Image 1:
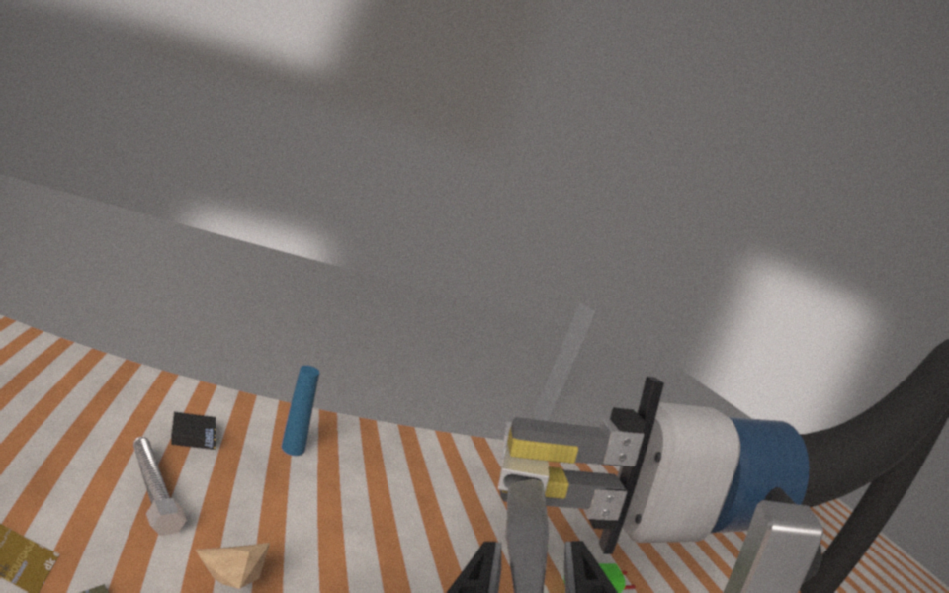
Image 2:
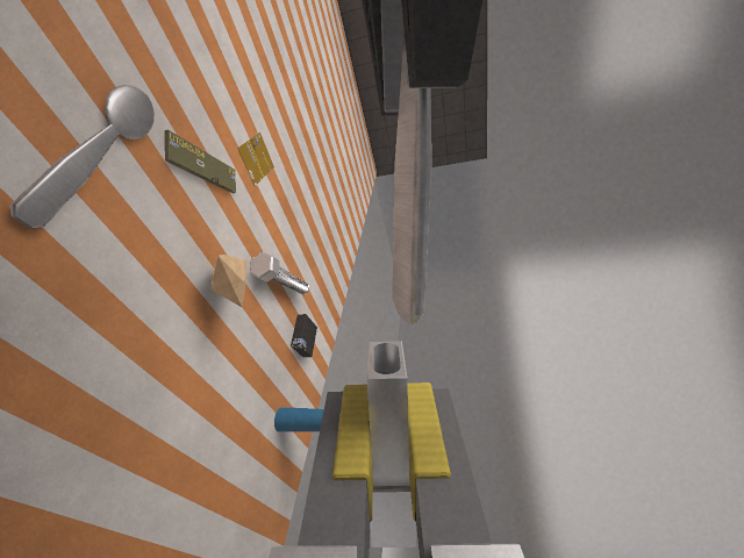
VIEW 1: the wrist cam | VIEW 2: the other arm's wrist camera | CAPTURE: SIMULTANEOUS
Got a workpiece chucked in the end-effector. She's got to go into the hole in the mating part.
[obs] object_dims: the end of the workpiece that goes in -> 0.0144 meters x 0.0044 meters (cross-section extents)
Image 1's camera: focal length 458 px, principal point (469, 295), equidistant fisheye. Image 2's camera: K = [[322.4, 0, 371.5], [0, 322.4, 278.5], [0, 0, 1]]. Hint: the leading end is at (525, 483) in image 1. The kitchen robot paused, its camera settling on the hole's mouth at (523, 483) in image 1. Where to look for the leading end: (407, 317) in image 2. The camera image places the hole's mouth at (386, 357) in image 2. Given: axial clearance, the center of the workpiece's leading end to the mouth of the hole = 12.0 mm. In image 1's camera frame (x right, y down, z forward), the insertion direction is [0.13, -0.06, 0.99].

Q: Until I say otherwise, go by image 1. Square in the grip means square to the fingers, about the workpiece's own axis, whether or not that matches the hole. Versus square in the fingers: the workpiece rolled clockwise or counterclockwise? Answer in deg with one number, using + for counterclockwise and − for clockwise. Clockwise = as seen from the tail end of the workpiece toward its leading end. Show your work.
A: Across its leading end, its midline runs from (515, 485) to (536, 481)
Square in the fingers, that would run from (514, 483) to (536, 483)
So it's rolled about 10° counterclockwise
=> 10

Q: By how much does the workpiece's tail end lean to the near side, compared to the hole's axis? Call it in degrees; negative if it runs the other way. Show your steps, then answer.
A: Leading end at (525, 483)
50 mm back along its center line: (527, 549)
If it were straight, that would be at (521, 554)
The difference has a component of 5.1 px to the near side
At about 2.53 px/mm, that's 5.1 / 2.53 = 2.0 mm
Its tail end leans asin(2.0 / 50) = 2° that way, so its leading end points to the far side
=> 2

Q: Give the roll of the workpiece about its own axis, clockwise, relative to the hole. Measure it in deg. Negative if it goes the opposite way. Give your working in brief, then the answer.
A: Across its leading end, its midline runs from (515, 485) to (536, 481)
Matched to the hole, that would run from (515, 481) to (535, 485)
So it's rolled about 21° counterclockwise
=> -21

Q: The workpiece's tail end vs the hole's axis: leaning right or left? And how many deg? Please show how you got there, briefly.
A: Leading end at (525, 483)
50 mm back along its center line: (527, 549)
If it were straight, that would be at (521, 554)
The difference has a component of 5.8 px right
At about 3.26 px/mm, that's 5.8 / 3.26 = 1.8 mm
Its tail end leans asin(1.8 / 50) = 2° that way, so its leading end points left
=> right, 2 degrees

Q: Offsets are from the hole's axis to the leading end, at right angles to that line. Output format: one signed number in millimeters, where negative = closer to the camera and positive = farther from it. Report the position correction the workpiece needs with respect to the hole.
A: 6.2

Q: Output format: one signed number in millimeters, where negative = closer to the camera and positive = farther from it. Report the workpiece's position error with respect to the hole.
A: -6.2

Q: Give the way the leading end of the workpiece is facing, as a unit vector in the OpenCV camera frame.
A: [0.10, -0.02, 0.99]

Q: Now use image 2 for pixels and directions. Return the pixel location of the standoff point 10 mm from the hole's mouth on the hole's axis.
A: (384, 325)

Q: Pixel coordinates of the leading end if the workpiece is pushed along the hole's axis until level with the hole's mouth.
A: (407, 356)

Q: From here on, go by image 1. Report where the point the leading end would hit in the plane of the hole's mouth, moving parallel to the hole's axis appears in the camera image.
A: (526, 471)
